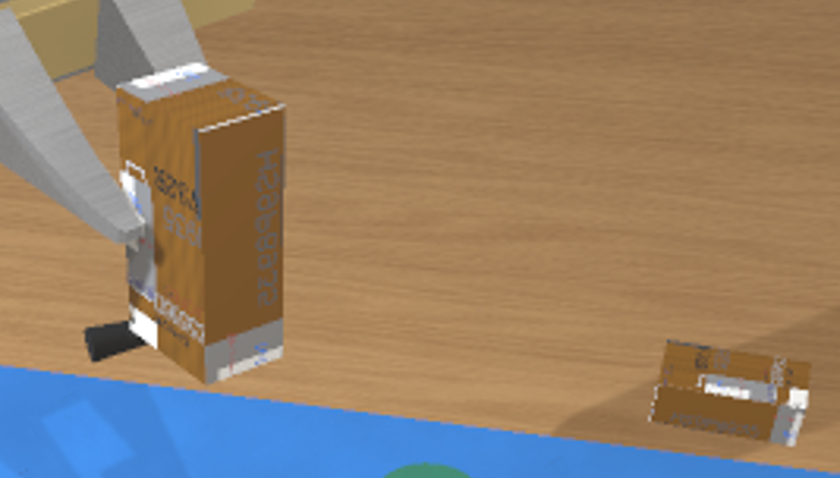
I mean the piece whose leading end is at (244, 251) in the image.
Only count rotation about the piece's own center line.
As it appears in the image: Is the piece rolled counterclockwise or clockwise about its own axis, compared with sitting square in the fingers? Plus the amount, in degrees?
Clockwise, 5°
